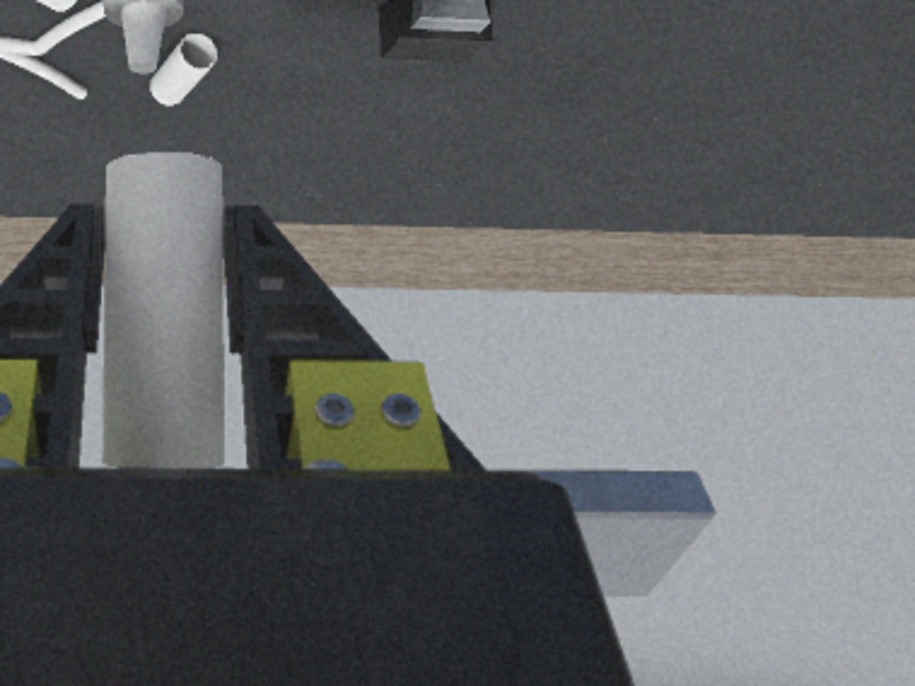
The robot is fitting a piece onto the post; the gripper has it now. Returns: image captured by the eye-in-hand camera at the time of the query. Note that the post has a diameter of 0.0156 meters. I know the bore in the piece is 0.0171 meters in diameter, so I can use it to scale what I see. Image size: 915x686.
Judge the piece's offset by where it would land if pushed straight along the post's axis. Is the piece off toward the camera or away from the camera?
toward the camera
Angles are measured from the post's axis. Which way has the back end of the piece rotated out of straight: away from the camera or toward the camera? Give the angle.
Away from the camera, 3°
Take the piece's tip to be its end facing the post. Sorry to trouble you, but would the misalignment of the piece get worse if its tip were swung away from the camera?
No
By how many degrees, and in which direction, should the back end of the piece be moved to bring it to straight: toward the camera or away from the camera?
3°, toward the camera
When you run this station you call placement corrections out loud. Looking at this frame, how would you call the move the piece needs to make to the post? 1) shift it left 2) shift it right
1
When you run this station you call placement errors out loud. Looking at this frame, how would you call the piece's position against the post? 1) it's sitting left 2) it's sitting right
2
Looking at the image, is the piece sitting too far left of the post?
No
